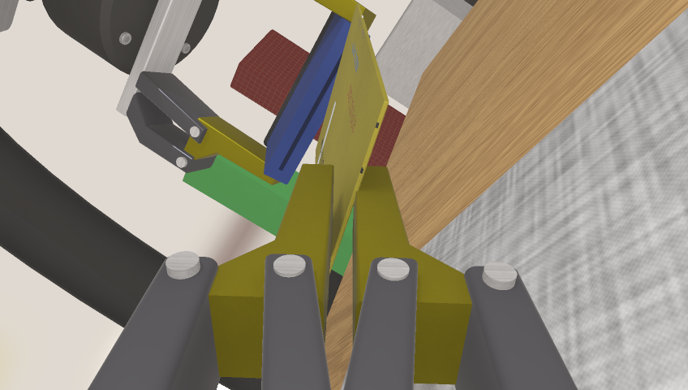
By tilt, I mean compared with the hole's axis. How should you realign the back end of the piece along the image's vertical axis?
Tilt it up
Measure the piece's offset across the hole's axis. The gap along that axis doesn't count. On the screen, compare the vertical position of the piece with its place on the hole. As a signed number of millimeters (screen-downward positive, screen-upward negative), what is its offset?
-10.4 mm
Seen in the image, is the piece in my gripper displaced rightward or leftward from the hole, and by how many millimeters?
Rightward, 7.3 mm
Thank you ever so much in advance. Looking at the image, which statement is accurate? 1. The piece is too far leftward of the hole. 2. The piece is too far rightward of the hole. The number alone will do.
2
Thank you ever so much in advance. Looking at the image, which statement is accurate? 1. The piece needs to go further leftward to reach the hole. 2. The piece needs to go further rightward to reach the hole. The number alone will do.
1
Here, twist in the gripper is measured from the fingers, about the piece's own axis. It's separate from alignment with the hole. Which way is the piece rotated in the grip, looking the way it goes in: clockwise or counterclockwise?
clockwise
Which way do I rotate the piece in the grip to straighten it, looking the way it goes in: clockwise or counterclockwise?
counterclockwise
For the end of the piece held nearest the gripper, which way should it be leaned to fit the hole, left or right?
right
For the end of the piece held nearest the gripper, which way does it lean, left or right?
left
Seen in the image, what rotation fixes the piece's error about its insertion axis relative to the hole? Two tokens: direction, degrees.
clockwise 15
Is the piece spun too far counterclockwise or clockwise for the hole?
Counterclockwise
